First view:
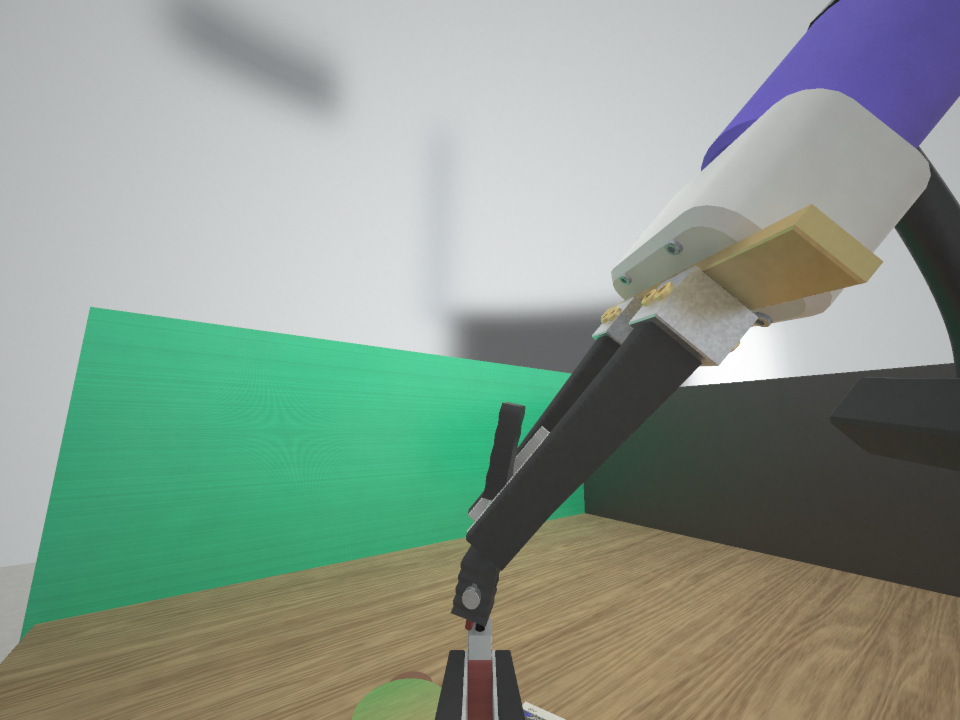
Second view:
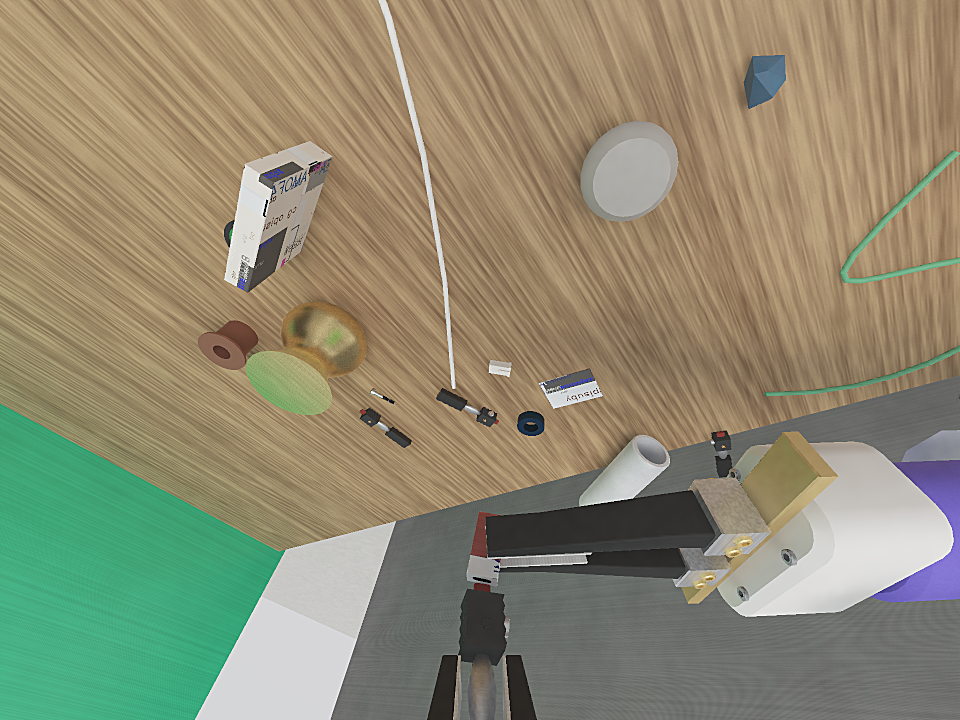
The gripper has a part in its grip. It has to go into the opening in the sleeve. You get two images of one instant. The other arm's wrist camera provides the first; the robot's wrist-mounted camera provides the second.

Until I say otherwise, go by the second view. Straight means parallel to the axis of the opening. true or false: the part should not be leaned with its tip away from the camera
true

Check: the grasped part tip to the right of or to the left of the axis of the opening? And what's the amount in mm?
right, 0.4 mm

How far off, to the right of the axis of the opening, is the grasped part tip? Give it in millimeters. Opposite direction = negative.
+0.4

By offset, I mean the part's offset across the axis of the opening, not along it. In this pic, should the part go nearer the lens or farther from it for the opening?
Nearer

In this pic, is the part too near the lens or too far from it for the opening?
Too far

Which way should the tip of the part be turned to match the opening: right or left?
Right

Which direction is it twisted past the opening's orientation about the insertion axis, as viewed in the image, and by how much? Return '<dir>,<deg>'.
clockwise,13

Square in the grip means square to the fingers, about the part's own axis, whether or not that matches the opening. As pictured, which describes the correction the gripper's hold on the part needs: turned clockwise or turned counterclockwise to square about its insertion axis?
It needs to be turned counterclockwise.

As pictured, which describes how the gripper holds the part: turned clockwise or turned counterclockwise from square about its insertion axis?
It's held turned clockwise from square.

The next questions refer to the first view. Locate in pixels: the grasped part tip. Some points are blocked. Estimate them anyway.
(469, 624)

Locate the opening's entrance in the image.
(480, 626)

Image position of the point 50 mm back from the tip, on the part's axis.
(501, 466)

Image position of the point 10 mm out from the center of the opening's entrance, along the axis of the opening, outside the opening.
(480, 590)

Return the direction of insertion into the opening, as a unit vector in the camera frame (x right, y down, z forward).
[0.00, 0.97, -0.23]

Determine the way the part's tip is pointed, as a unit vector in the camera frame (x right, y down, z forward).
[-0.20, 0.98, -0.05]

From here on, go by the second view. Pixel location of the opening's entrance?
(481, 579)

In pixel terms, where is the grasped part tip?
(482, 585)

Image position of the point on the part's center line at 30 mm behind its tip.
(482, 687)

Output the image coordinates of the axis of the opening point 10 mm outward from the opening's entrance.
(476, 611)

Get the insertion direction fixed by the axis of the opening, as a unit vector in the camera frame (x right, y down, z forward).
[0.19, -0.63, 0.75]

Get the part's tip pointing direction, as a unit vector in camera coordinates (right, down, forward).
[0.01, -0.47, 0.88]

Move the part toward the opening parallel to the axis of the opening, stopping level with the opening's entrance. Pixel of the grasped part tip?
(482, 583)

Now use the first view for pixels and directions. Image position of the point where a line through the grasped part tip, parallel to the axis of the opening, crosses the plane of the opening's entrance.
(469, 626)

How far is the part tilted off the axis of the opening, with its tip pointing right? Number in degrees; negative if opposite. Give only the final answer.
-12

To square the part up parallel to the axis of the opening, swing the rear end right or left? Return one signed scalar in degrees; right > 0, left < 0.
-12
